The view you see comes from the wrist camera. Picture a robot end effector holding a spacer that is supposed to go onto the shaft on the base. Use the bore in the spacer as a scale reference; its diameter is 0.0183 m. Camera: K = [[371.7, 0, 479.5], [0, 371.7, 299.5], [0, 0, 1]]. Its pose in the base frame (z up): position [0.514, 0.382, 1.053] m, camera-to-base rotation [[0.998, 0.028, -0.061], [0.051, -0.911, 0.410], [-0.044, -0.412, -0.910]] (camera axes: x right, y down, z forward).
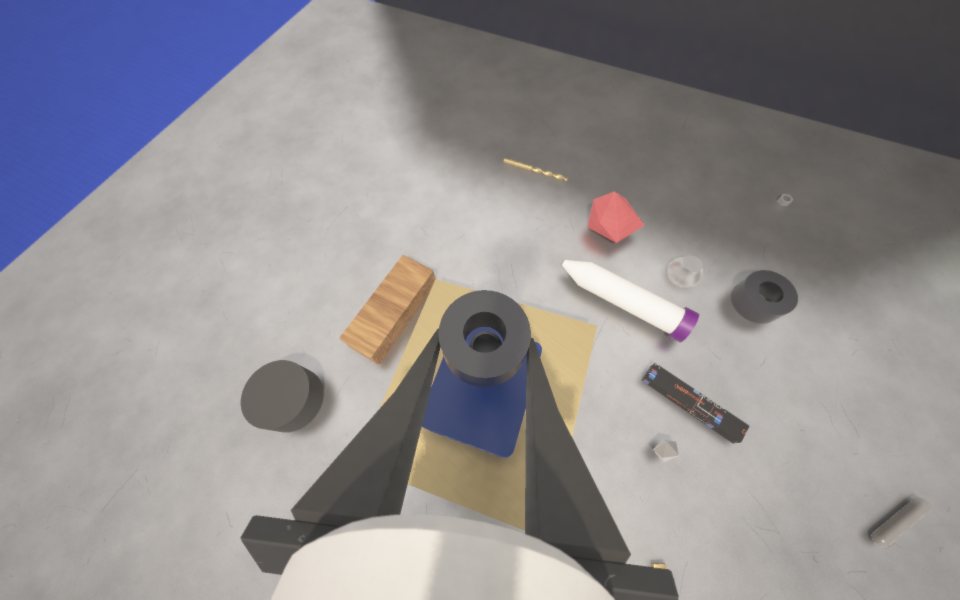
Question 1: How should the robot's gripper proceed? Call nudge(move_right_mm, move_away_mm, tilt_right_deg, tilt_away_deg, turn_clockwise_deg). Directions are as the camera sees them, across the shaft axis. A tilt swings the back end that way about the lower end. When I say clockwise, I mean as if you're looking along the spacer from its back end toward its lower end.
nudge(0.6, 1.8, -2, 1, 0)

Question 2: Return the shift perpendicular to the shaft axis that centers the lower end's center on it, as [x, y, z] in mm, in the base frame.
[0.3, 1.8, 0.0]

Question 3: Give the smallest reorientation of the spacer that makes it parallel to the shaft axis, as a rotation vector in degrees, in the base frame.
[0, -2, 0]

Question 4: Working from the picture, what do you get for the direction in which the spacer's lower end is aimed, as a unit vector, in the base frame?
[-0.04, 0.00, -1.00]
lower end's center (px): (484, 345)
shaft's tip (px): (485, 345)
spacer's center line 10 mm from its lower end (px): (484, 338)
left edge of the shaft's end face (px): (472, 347)
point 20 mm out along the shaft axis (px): (484, 332)
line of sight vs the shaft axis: 17.4 degrees
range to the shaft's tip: 18.3 cm
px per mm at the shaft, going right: 2.0
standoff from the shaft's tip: 7.0 mm
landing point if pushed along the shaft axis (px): (484, 349)
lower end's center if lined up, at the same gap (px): (485, 341)
